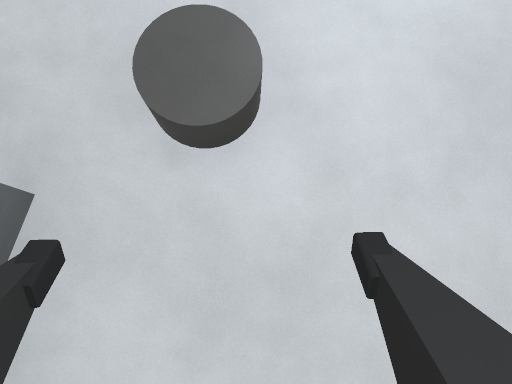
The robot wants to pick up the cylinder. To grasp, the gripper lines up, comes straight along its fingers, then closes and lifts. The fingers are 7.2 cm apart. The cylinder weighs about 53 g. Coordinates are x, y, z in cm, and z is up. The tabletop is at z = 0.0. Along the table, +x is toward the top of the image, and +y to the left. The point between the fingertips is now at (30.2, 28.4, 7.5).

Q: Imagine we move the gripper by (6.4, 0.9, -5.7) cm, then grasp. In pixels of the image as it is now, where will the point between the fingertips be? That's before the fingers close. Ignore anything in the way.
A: (202, 94)

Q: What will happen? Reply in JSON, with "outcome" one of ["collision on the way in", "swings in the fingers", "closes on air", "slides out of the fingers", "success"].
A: {"outcome": "success"}
